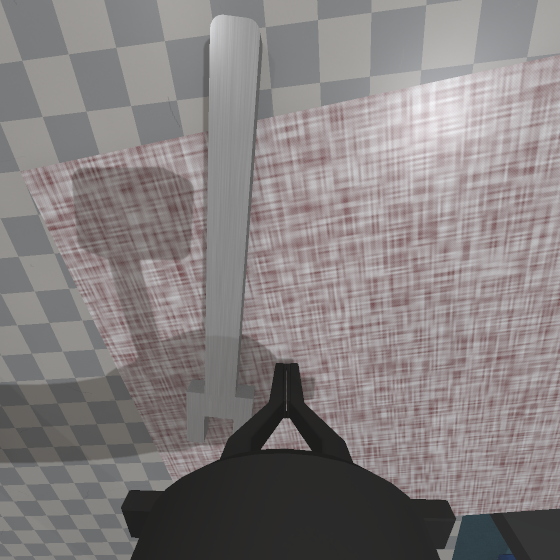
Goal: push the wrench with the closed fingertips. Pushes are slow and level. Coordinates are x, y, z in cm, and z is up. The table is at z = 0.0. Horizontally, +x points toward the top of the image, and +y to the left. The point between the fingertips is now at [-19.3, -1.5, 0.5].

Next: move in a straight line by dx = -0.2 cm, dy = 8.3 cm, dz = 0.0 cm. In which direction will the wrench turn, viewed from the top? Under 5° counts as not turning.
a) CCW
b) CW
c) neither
b
